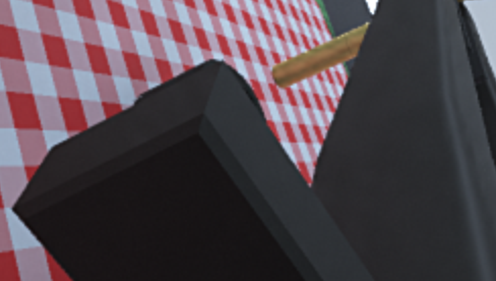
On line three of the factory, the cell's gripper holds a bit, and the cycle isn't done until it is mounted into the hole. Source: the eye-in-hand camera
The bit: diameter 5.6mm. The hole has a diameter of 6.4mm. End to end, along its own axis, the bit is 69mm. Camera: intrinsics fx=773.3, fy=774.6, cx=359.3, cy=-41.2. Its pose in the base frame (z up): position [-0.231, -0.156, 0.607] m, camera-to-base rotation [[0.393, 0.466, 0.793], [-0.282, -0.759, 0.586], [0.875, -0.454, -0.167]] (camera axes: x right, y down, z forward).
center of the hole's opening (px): (248, 102)
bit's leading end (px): (276, 78)
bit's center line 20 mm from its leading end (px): (356, 42)
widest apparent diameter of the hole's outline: 29 px
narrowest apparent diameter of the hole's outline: 11 px
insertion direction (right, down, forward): [-0.88, 0.45, 0.17]
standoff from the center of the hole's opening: 6.7 mm
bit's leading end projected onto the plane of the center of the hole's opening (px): (250, 91)
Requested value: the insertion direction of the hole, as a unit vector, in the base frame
[0.00, 0.00, -1.00]
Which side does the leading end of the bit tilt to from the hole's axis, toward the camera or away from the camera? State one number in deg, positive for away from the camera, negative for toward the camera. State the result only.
-2
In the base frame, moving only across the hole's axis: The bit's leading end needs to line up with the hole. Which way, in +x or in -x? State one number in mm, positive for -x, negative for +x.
2.3
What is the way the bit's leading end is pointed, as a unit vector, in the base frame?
[-0.06, 0.01, -1.00]
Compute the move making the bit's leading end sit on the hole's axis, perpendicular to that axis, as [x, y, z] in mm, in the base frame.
[-2.3, -3.7, 0.0]
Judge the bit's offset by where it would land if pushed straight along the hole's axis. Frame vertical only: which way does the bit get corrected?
Toward the bottom
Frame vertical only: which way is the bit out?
Toward the top
